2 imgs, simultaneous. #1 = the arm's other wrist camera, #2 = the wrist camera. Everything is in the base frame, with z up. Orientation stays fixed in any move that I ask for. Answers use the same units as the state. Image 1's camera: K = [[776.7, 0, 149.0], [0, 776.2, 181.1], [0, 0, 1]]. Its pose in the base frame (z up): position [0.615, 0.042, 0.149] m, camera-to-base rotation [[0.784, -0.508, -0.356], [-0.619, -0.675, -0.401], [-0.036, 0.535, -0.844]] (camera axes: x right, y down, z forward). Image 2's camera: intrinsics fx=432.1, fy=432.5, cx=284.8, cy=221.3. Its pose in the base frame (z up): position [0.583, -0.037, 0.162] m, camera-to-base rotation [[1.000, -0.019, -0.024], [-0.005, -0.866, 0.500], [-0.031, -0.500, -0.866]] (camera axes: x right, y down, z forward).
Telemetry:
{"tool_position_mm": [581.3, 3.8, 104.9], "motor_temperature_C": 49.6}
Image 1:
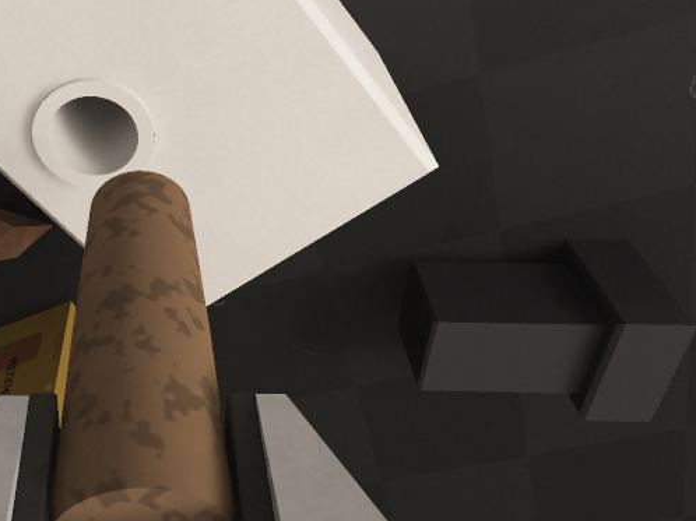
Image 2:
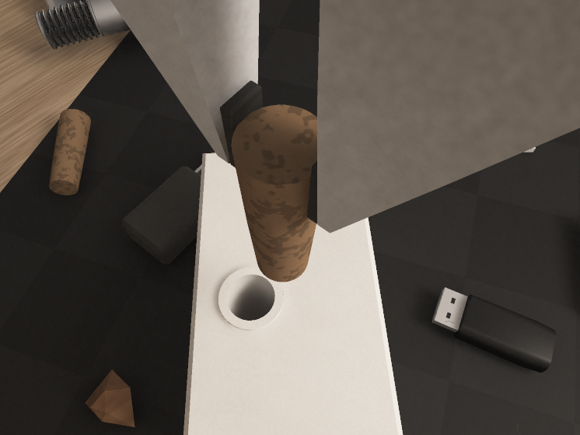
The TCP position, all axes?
[581.3, 3.8, 104.9]
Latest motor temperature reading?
49.6 C
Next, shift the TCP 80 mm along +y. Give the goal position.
[581.3, 83.8, 104.9]
